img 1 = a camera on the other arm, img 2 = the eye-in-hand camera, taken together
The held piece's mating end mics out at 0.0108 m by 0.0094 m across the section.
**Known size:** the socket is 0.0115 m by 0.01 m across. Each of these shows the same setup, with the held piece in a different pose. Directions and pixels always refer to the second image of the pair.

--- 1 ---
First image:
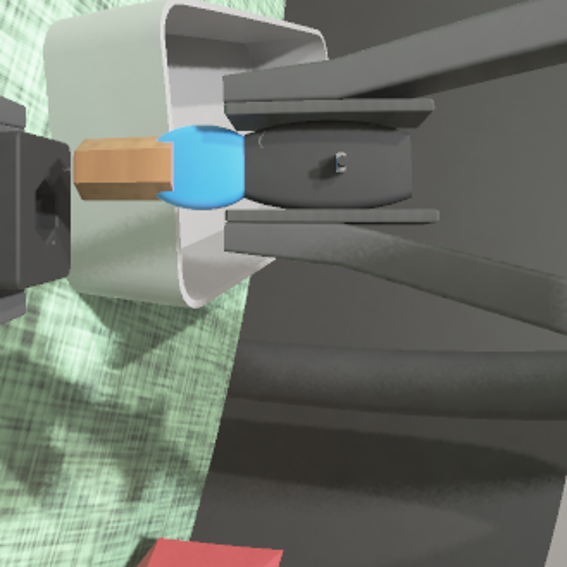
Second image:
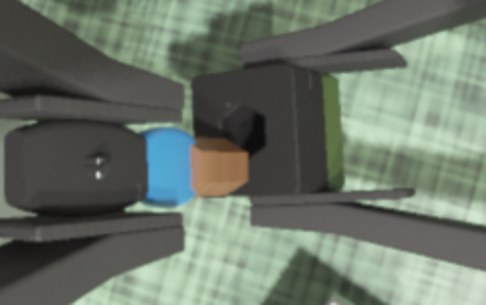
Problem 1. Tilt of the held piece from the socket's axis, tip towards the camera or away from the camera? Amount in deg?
0°
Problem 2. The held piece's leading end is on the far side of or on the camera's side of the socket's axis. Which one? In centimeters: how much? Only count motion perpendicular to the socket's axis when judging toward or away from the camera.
camera's side, 0.1 cm
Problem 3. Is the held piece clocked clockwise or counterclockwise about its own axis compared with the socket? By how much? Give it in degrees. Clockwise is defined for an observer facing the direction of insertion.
clockwise, 3°
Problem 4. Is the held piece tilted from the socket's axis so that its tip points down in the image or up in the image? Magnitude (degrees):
0°
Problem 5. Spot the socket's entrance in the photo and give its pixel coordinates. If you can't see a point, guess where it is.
(242, 132)
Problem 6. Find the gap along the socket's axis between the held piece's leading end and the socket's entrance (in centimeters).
0.7 cm

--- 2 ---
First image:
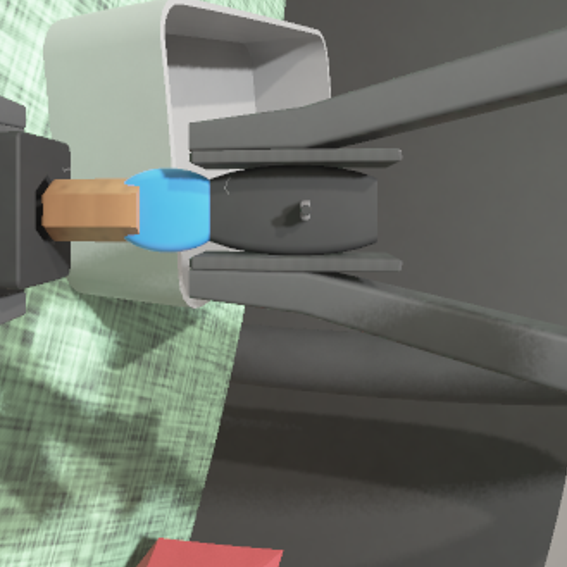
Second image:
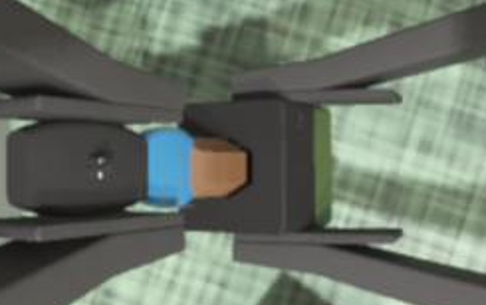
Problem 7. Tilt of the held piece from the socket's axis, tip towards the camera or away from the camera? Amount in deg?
0°
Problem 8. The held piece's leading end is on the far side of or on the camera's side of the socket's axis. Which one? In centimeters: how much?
0.0 cm
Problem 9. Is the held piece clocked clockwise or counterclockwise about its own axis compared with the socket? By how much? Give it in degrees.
0°
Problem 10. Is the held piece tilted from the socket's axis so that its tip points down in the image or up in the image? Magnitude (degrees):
0°
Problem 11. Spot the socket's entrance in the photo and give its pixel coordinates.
(228, 167)
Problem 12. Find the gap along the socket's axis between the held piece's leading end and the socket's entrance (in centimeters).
0.1 cm

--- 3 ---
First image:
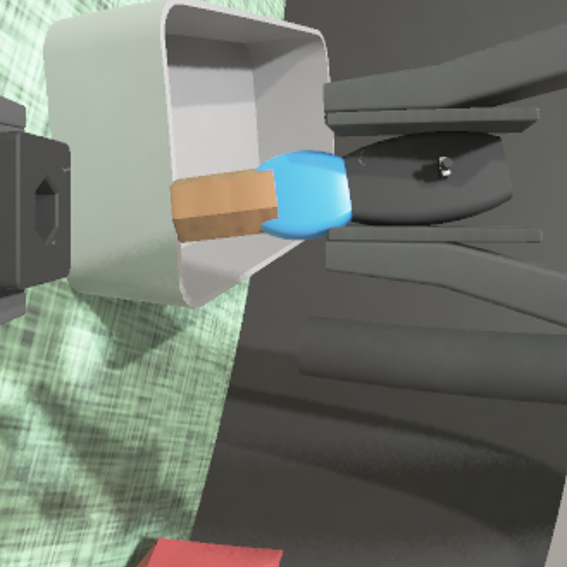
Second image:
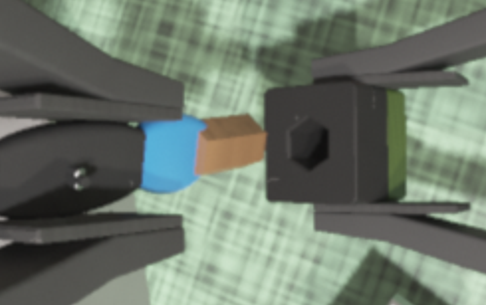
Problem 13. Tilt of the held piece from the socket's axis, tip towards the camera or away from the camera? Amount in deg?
towards, 1°
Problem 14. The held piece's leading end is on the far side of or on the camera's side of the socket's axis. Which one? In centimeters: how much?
camera's side, 0.2 cm
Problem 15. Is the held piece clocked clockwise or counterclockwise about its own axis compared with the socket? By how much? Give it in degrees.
clockwise, 16°
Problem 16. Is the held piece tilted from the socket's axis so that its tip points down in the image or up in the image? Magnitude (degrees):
up, 7°
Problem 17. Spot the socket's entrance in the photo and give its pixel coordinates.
(307, 144)
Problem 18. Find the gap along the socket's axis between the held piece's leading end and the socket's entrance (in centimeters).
2.3 cm

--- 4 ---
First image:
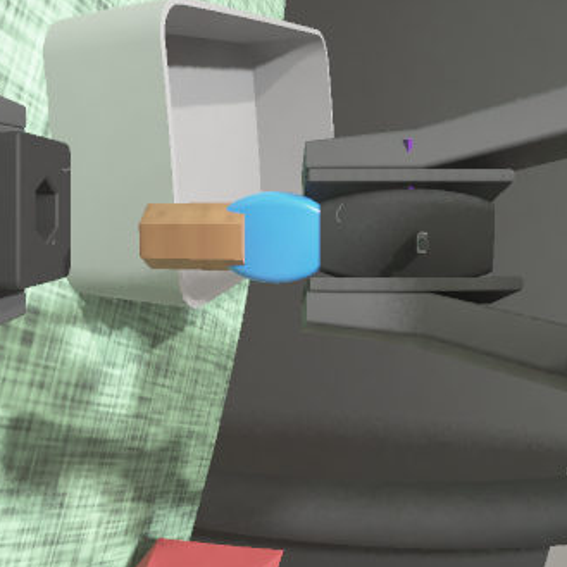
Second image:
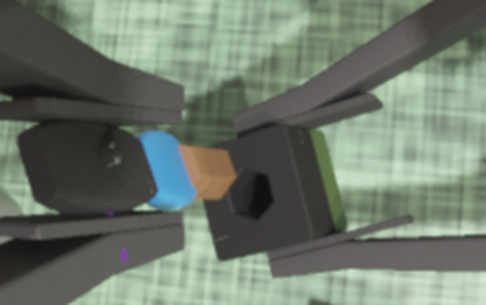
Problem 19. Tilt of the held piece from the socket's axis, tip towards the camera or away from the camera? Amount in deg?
away, 5°
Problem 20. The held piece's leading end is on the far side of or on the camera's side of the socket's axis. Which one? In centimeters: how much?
camera's side, 0.1 cm
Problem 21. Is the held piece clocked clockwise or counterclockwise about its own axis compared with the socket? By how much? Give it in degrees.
counterclockwise, 7°
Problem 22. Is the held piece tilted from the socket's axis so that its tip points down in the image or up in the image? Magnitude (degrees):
down, 1°
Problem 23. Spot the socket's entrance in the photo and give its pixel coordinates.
(249, 194)
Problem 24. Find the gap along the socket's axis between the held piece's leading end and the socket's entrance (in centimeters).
1.9 cm
